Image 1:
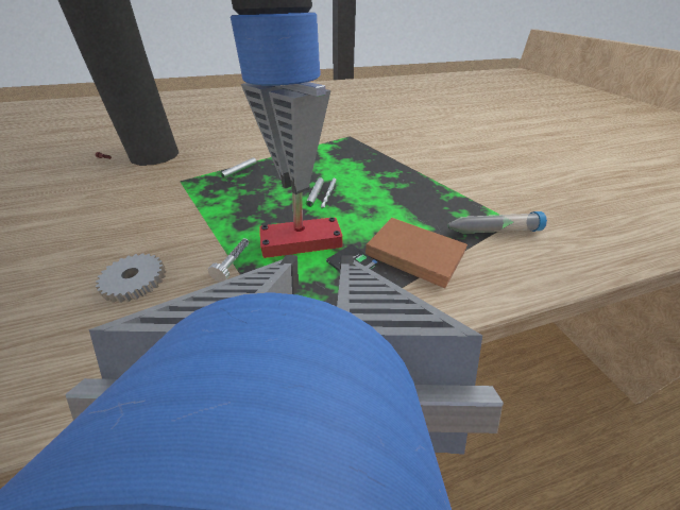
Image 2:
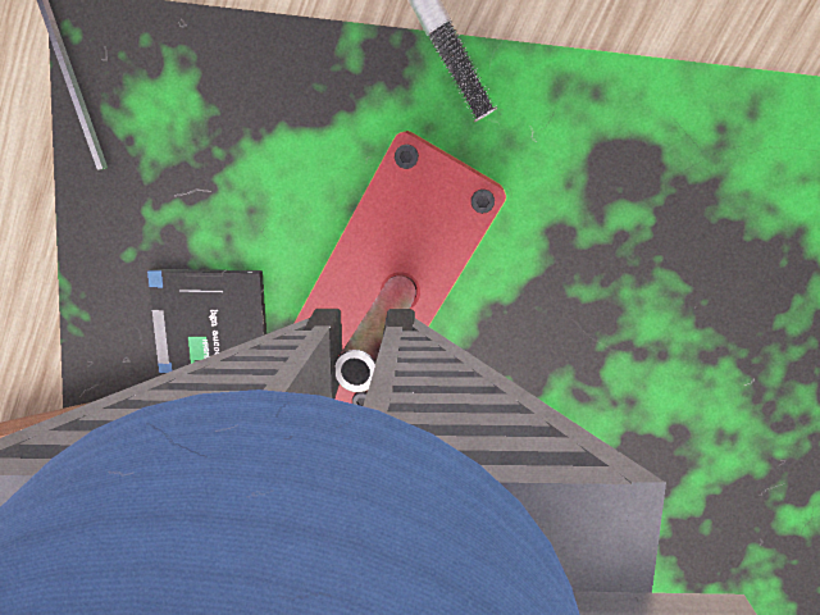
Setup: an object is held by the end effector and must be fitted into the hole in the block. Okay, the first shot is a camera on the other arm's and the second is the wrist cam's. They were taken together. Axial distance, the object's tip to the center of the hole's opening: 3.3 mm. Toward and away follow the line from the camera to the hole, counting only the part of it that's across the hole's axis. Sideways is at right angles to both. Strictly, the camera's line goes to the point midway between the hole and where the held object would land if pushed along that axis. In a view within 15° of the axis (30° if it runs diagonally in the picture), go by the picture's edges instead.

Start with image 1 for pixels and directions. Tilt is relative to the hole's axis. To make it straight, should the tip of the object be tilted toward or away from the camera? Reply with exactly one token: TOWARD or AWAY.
TOWARD

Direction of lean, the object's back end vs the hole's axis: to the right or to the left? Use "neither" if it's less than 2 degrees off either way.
right
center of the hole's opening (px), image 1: [299, 228]
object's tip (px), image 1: [298, 225]
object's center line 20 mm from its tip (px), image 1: [297, 210]
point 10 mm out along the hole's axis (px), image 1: [298, 220]
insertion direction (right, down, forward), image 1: [-0.01, 0.75, 0.67]
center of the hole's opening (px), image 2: [400, 291]
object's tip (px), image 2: [399, 291]
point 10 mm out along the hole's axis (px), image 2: [397, 300]
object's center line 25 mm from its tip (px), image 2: [384, 319]
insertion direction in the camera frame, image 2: [0.08, -0.28, 0.96]
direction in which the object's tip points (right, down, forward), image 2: [0.14, -0.30, 0.94]
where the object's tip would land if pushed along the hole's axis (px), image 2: [400, 289]
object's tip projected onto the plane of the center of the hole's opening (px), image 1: [298, 228]
